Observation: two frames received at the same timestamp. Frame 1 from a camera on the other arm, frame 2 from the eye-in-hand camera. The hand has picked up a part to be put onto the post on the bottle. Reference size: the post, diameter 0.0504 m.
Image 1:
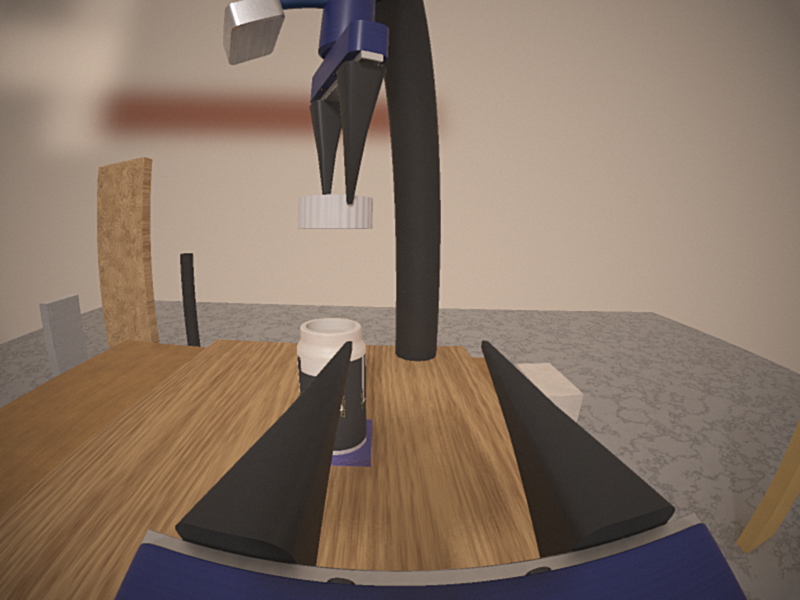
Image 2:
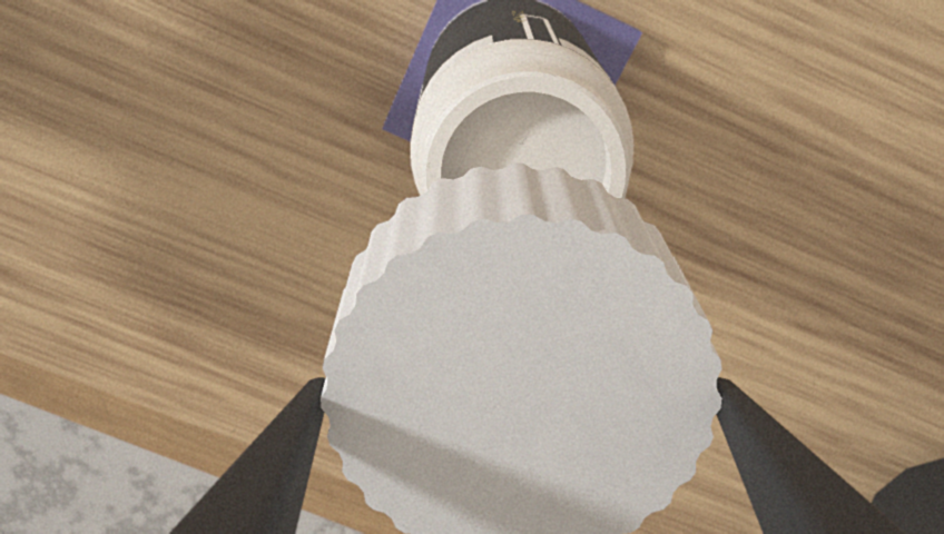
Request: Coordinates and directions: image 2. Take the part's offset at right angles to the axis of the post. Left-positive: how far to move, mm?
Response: -6 mm
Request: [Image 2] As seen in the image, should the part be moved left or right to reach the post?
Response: Right
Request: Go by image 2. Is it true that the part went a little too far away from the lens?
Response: Yes
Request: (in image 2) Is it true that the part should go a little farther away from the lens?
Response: No
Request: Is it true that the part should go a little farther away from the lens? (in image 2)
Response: No
